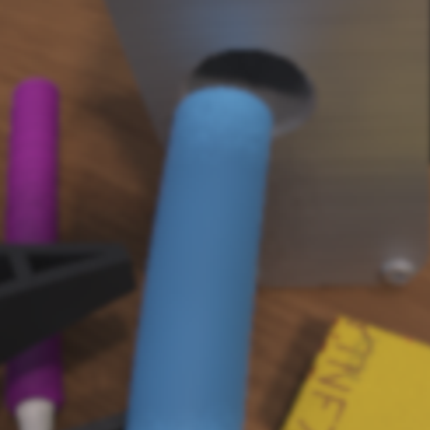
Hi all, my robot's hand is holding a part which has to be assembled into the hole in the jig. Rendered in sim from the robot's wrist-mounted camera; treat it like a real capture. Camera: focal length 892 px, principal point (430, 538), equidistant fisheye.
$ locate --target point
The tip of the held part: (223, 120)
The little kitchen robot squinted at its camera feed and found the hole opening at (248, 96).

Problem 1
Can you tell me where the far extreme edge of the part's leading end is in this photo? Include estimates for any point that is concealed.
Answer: (219, 150)

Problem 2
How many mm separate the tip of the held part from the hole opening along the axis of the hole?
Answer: 4.1 mm

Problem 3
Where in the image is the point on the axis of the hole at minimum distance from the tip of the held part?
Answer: (244, 118)

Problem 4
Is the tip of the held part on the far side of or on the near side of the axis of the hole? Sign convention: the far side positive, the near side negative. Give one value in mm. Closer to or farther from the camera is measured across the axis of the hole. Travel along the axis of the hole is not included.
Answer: 0.8

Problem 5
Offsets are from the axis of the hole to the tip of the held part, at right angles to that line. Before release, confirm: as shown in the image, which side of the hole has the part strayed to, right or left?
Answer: Left
